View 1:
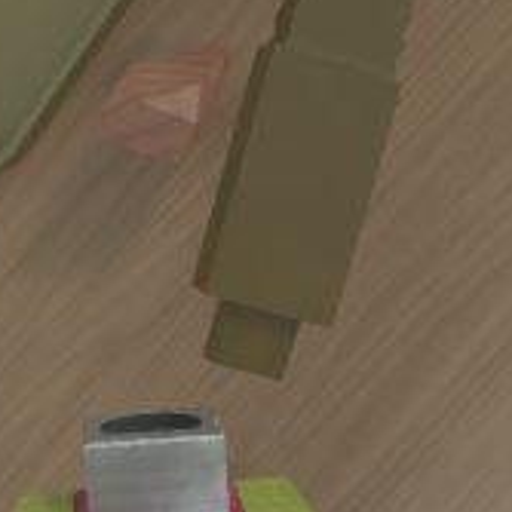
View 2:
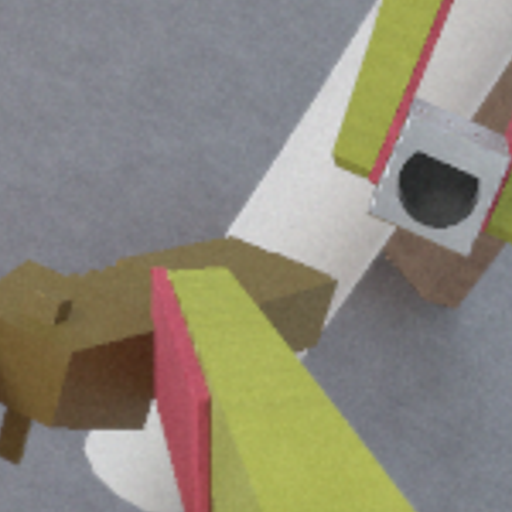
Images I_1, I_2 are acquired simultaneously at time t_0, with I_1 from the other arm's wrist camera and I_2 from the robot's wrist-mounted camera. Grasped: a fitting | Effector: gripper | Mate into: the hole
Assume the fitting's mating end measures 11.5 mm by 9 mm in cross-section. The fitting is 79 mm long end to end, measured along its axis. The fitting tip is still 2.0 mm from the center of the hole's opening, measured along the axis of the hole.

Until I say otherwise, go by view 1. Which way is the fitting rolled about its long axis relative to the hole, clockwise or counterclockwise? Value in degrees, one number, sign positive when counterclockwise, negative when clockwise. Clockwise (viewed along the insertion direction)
6
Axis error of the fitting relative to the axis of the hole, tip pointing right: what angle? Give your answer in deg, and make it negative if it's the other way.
-19
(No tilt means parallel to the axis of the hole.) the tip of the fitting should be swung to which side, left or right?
right
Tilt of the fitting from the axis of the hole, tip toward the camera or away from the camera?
toward
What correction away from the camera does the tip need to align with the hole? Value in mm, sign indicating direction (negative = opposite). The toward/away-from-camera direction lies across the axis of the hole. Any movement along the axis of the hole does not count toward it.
-23
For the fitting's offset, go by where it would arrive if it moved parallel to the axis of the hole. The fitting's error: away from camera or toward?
Away from the camera.
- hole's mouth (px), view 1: (150, 424)
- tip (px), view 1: (242, 368)
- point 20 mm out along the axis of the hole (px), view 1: (138, 261)
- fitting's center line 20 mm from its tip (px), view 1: (283, 227)
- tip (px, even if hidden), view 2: (298, 283)
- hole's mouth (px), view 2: (438, 187)
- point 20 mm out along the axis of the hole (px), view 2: (437, 213)
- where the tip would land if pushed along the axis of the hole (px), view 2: (299, 280)
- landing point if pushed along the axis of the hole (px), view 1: (243, 382)
